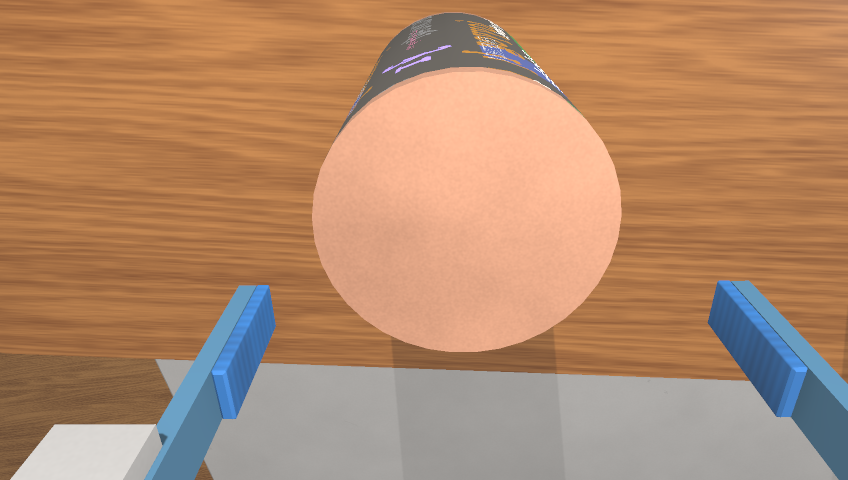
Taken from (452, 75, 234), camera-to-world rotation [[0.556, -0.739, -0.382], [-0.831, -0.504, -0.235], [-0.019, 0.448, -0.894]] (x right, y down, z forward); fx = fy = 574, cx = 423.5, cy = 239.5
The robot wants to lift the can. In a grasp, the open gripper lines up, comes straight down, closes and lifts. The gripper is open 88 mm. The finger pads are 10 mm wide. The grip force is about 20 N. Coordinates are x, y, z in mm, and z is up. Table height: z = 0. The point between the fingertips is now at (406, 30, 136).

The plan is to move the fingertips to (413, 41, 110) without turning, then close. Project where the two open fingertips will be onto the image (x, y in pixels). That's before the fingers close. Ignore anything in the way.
(276, 203) and (656, 198)

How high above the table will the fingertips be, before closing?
110 mm

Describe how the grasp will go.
It's held firmly, and lifts cleanly.

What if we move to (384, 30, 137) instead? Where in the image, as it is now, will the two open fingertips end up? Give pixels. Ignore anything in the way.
(225, 379) and (636, 377)

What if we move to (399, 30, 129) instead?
(266, 310) and (673, 307)

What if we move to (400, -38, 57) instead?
(491, 287) and (740, 284)

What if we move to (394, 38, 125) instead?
(232, 299) and (626, 296)

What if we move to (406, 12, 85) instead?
(374, 239) and (681, 235)

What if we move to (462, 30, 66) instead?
(429, 24) and (754, 17)

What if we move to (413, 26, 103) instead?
(335, 224) and (688, 220)
